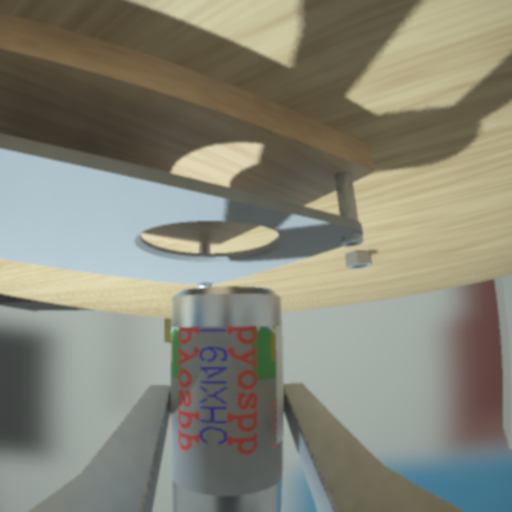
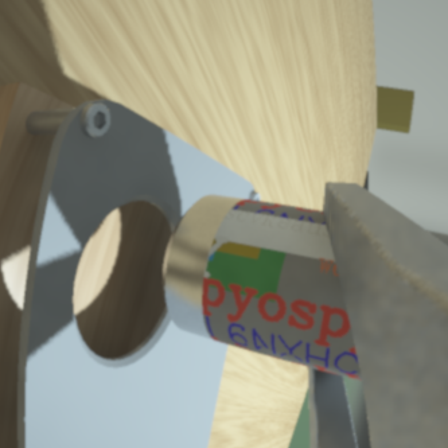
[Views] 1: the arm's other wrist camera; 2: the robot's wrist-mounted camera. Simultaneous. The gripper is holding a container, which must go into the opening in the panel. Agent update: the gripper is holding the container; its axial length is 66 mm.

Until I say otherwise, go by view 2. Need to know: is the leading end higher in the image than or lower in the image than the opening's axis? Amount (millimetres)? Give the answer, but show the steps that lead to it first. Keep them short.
Leading end at [196, 262], opening at [138, 283]
Gap along the axis ≈ 11.9 mm
Pushed straight in, it lands at [153, 251]
Its miss has a component of 34.8 px toward the top of the picture
Scale that way ≈ 4.36 px/mm
Offset = 34.8 / 4.36 = 8.0 mm
Final answer: higher, 8.0 mm
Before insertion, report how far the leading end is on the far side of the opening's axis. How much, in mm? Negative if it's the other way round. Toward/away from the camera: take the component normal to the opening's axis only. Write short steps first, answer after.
View 2: leading end at [196, 262], opening at [138, 283]
View 1: leading end at [226, 292], opening at [209, 245]
Let g be the gap along the axis, d the offset away from view 2's camera, and s the offset downward in view 2
s ≈ -8.0 mm
In view 2 it looks 10.9 mm out along the axis: 0.81 g + 0.59 d + 0.03 s = 10.9
In view 1 it looks 4.7 mm across the axis (right is positive): -0.6 d - 0.8 s = 4.7
Solving: g = 11.7 mm, d = 2.8 mm
Final answer: 2.8
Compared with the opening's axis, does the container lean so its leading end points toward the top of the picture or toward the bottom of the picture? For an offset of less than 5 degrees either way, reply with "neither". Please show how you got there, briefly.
Leading end at [196, 262]
30 mm back along its center line: [332, 292]
If it were straight, that would be at [331, 294]
The difference has a component of 2.2 px toward the top of the picture
At about 5.16 px/mm, that's 2.2 / 5.16 = 0.4 mm
Its tail end leans asin(0.4 / 30) = 1° that way, so its leading end points toward the bottom of the picture
Final answer: neither
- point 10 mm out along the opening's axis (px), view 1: [209, 282]
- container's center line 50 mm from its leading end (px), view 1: [226, 466]
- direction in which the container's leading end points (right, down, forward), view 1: [0.00, -0.94, 0.35]
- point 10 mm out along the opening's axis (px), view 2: [174, 294]
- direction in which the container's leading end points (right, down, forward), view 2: [-0.93, -0.20, 0.32]
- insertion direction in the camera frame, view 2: [-0.92, -0.21, 0.34]
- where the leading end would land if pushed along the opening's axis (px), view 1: [226, 251]
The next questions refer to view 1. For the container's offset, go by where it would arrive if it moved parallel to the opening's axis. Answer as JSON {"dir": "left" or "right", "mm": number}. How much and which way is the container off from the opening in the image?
{"dir": "right", "mm": 4.6}
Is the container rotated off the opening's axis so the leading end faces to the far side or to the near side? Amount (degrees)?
near side, 1 degree
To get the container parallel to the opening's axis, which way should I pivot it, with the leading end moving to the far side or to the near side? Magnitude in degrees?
far side, 1 degree
